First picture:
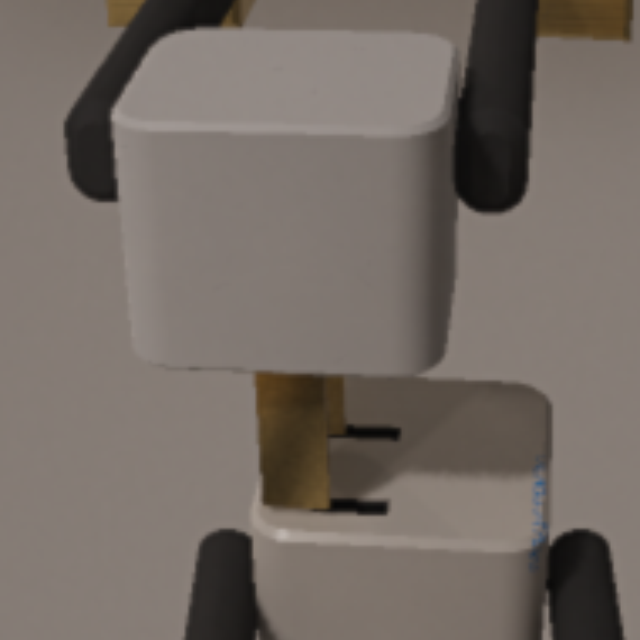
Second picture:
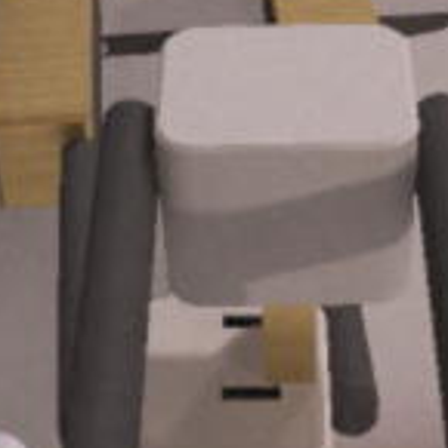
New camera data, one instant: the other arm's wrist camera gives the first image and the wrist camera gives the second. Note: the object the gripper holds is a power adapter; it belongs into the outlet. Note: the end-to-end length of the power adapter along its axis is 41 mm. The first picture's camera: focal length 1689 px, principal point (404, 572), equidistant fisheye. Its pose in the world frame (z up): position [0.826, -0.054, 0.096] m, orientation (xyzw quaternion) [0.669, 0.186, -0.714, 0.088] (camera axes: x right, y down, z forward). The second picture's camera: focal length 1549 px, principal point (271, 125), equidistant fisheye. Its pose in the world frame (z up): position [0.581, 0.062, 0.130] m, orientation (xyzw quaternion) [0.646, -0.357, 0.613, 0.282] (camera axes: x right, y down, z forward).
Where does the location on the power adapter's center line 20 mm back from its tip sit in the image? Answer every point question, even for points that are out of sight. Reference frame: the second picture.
(288, 225)
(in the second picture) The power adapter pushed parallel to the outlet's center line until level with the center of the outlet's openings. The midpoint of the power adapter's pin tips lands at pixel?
(290, 348)
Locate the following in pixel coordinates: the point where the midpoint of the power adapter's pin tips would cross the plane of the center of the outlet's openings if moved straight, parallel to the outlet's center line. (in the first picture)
(305, 473)
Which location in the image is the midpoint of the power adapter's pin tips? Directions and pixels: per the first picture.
(305, 467)
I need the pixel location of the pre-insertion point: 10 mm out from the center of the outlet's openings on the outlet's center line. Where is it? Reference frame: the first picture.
(356, 381)
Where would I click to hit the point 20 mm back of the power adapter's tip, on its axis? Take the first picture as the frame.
(298, 286)
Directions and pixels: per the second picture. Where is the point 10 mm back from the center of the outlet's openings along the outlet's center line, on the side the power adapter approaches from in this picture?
(248, 299)
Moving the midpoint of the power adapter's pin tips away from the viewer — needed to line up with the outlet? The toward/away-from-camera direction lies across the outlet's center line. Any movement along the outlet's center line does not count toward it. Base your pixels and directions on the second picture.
no
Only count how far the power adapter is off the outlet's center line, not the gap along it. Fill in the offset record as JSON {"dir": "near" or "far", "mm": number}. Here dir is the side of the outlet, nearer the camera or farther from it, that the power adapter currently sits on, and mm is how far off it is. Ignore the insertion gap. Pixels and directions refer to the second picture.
{"dir": "far", "mm": 1.3}
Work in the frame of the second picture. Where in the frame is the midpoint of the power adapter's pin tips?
(290, 344)
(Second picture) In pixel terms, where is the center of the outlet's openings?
(250, 356)
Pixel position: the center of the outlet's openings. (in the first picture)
(357, 468)
